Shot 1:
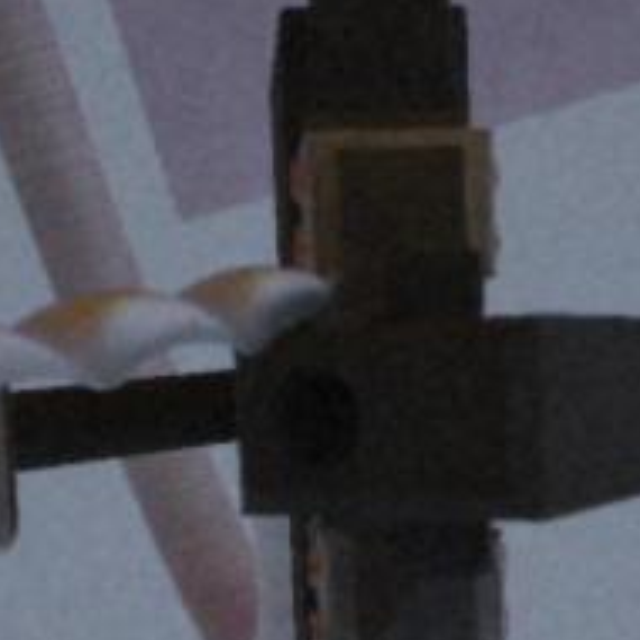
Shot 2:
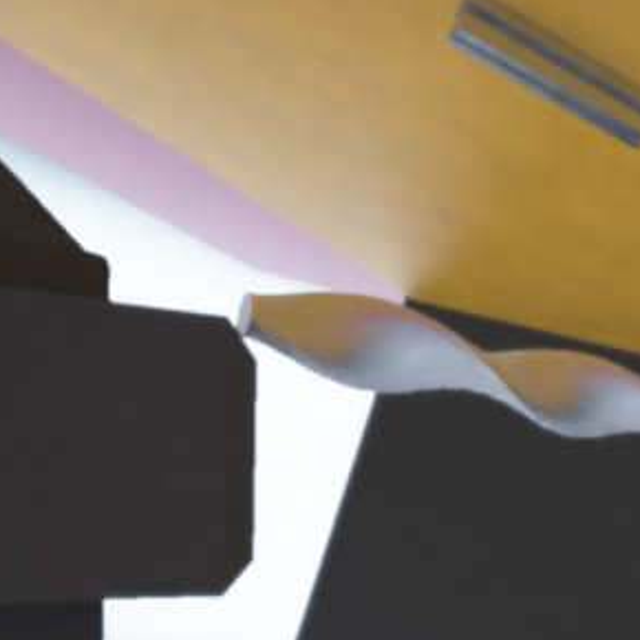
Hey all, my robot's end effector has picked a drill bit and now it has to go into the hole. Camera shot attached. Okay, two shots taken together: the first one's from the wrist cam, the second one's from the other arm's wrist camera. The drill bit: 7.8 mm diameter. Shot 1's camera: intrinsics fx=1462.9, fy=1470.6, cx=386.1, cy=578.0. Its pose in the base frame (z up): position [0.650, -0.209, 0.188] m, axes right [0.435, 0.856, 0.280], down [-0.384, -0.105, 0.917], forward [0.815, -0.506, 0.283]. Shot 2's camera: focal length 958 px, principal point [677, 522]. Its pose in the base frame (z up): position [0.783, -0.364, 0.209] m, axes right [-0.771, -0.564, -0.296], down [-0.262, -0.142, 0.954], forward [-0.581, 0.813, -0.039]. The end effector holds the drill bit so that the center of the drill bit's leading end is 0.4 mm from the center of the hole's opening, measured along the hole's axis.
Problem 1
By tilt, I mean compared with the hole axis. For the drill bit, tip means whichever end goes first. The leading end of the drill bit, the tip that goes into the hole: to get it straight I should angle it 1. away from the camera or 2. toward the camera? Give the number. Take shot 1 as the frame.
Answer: 1
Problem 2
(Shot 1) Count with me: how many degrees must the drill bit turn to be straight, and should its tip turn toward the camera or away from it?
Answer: 2 degrees, away from the camera.
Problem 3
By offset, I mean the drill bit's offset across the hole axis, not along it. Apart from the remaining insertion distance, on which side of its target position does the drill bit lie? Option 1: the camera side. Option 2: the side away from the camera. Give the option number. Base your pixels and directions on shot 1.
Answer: 2
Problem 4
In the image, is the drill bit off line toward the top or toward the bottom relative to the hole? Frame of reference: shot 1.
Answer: Toward the top
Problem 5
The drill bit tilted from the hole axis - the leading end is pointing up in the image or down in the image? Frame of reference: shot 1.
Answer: Up
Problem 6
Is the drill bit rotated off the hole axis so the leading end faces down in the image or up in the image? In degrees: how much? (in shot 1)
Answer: Up, 7 degrees
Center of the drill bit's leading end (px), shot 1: [299, 300]
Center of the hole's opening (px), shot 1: [312, 419]
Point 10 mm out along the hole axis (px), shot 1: [253, 425]
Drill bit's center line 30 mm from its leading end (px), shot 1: [86, 343]
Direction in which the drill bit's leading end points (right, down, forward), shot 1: [0.51, -0.27, 0.82]
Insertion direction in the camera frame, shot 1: [0.49, -0.14, 0.86]
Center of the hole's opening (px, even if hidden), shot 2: [233, 461]
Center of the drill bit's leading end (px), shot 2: [243, 313]
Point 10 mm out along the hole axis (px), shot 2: [365, 468]
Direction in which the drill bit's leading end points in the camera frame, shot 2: [-0.83, -0.14, -0.54]
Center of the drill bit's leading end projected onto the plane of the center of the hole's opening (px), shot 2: [237, 313]
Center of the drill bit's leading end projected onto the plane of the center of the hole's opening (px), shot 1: [302, 300]
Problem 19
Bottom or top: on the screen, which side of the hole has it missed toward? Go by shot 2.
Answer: top
